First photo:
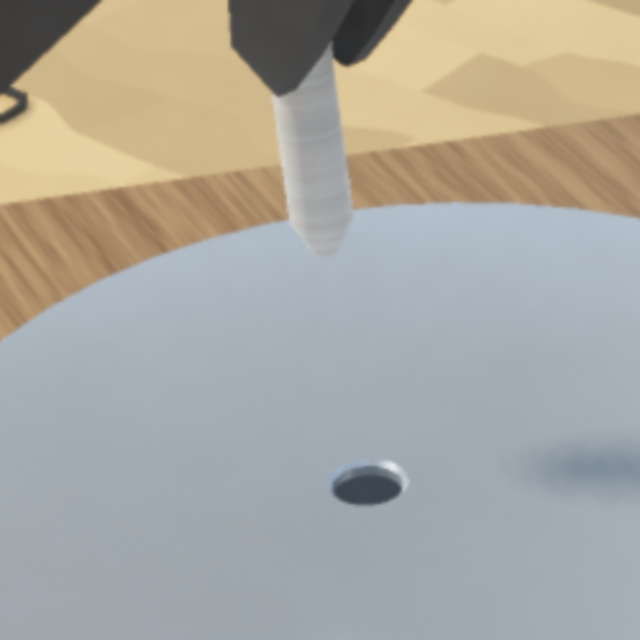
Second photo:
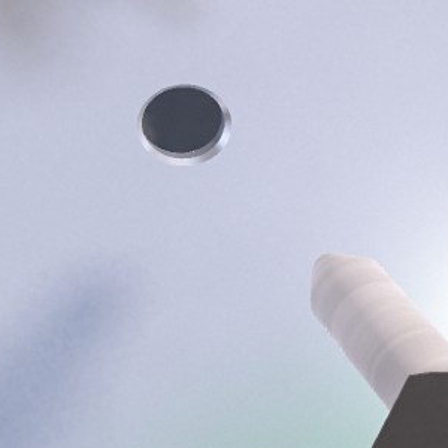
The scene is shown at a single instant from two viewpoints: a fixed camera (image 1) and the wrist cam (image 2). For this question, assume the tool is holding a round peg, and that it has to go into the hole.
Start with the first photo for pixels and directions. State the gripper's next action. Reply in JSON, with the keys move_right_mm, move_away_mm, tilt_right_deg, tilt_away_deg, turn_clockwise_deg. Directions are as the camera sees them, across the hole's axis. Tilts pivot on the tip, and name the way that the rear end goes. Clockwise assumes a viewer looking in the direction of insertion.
{"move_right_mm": 4.2, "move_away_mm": -6.0, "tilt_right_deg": 4, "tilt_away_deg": -6, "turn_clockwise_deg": 0}
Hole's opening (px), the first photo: [367, 482]
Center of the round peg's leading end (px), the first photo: [326, 252]
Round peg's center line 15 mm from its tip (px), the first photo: [313, 156]
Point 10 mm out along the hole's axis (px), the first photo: [364, 425]
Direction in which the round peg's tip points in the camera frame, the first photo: [0.06, 0.88, 0.46]
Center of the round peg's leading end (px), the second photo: [326, 265]
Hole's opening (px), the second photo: [185, 126]
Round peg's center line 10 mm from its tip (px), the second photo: [368, 314]
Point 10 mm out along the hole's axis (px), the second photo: [203, 163]
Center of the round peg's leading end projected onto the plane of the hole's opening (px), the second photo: [241, 118]
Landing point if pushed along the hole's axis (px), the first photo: [337, 460]
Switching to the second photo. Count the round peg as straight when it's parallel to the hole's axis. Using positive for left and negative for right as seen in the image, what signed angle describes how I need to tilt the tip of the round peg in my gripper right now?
-7°
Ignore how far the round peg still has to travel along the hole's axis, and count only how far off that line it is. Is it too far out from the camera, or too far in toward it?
Too far out from the camera, 2.1 mm.
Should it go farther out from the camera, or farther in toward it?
Farther in toward the camera, 2.1 mm.
